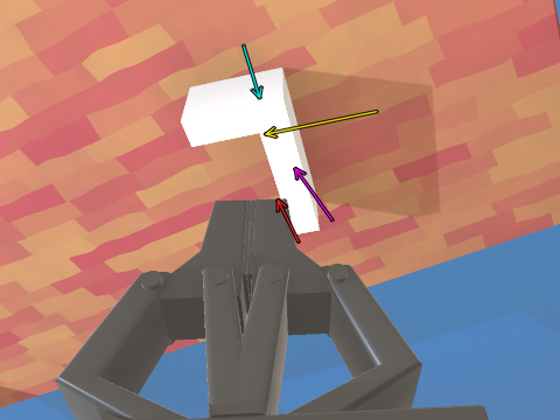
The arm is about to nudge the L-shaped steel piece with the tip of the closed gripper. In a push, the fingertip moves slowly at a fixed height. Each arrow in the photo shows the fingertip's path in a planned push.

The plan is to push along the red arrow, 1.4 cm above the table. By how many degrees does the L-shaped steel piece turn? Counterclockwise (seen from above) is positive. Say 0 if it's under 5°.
0
